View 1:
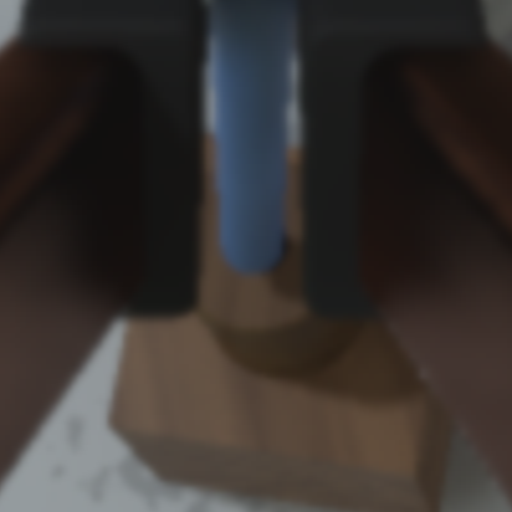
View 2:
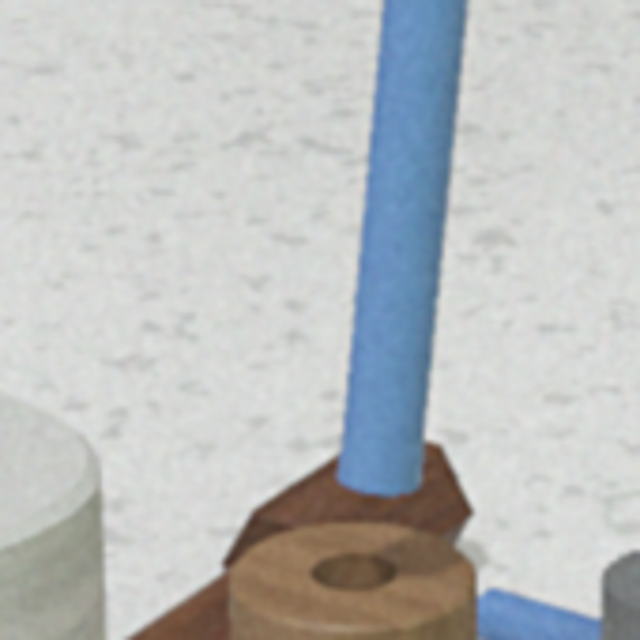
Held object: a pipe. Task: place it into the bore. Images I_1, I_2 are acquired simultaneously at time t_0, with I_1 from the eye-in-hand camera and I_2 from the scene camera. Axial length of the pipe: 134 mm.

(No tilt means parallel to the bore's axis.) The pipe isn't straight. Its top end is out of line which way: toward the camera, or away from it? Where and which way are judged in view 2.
away
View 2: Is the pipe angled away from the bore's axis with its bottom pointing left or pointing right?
Left
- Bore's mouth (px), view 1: [257, 243]
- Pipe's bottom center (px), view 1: [251, 244]
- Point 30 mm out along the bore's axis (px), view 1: [218, 169]
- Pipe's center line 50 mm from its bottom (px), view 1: [252, 133]
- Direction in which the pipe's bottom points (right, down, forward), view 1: [-0.02, 0.30, 0.95]
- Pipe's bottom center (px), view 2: [378, 480]
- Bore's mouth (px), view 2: [353, 572]
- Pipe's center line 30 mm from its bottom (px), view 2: [418, 78]
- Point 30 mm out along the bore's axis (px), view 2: [351, 189]
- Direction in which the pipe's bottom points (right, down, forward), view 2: [-0.09, 0.94, 0.34]
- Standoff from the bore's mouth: 7.7 mm
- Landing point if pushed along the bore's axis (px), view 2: [379, 575]
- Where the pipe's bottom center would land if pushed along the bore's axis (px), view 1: [261, 261]
